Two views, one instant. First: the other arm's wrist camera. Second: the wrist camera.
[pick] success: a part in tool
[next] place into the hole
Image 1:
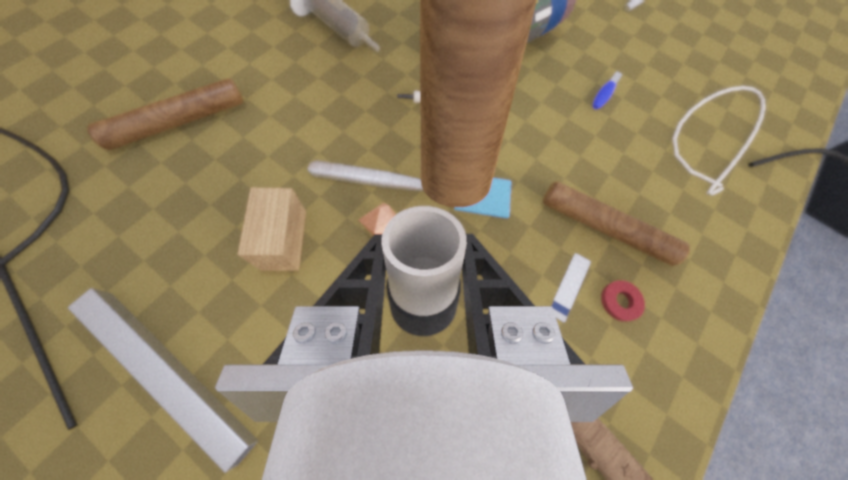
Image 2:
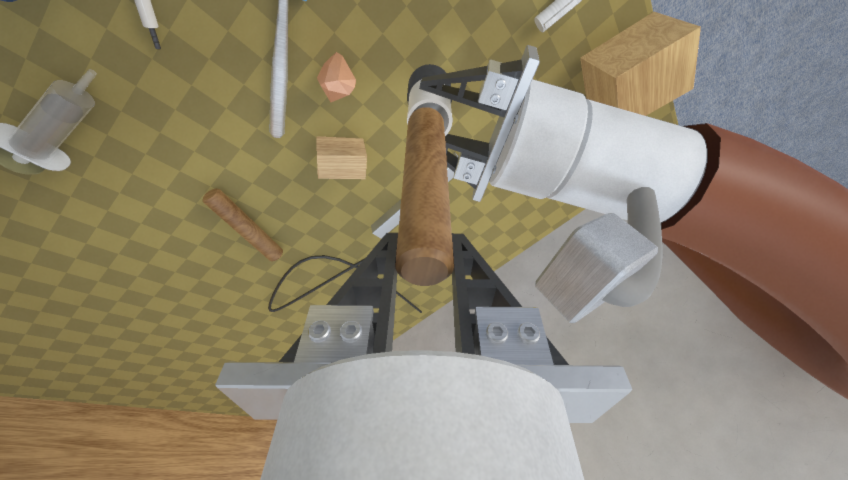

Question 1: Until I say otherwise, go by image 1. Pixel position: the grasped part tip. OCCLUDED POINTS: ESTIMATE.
(455, 185)
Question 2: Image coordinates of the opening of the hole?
(424, 238)
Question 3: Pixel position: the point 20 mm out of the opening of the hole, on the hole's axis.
(424, 196)
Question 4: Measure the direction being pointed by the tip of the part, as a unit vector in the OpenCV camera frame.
[-0.01, 0.56, 0.83]
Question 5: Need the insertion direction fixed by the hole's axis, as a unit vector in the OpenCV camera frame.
[-0.01, 0.56, 0.83]
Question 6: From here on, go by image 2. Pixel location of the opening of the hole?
(429, 121)
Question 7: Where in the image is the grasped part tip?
(425, 123)
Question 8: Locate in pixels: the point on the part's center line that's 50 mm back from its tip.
(425, 179)
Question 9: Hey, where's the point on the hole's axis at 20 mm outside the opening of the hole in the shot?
(429, 138)
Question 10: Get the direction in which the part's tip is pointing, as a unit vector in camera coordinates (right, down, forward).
[0.01, -0.72, 0.69]
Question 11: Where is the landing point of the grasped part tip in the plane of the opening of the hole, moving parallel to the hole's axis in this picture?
(426, 106)
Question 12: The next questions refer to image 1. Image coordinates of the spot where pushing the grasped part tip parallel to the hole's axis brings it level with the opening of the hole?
(450, 228)
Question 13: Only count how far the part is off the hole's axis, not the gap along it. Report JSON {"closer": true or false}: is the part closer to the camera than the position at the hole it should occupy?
{"closer": false}
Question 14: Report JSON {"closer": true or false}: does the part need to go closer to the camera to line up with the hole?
{"closer": true}
